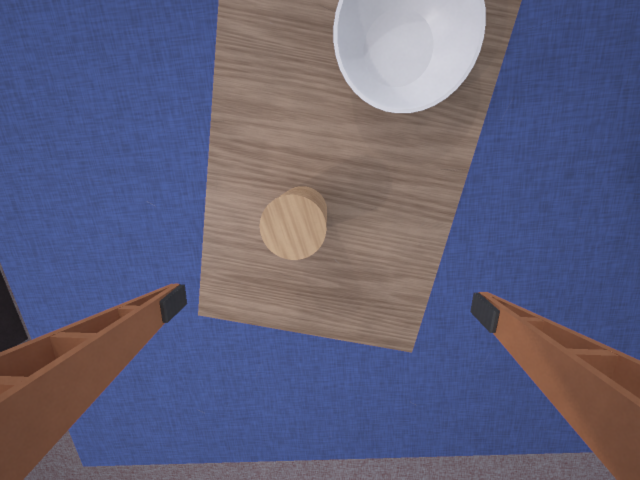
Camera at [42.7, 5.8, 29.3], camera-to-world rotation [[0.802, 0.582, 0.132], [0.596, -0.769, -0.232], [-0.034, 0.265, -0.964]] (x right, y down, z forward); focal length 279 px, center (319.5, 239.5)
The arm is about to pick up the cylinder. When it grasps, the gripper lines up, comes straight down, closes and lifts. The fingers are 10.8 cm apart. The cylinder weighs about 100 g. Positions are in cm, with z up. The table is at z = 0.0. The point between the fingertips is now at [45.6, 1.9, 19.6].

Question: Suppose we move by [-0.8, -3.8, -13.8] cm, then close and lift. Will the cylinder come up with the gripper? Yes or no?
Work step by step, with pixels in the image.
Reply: Open fingertips: [234, 249] and [356, 252]
Their height above the table: 5.8 cm
Way in: clear.
The fingers overlap it by 2.3 cm from their tips.
They meet a corner or a slope.
That's too steep for friction to hold.
Answer: No

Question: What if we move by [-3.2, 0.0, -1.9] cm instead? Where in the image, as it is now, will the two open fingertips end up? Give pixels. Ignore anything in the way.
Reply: [145, 233] and [395, 238]

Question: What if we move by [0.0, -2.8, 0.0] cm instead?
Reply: [154, 342] and [421, 351]

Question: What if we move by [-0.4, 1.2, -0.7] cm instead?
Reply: [201, 258] and [478, 265]

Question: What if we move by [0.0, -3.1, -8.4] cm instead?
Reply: [224, 271] and [379, 275]

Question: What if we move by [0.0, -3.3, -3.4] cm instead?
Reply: [188, 309] and [393, 316]

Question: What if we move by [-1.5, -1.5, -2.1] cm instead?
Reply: [165, 279] and [399, 285]

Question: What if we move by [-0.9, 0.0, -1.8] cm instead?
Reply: [189, 264] and [436, 270]
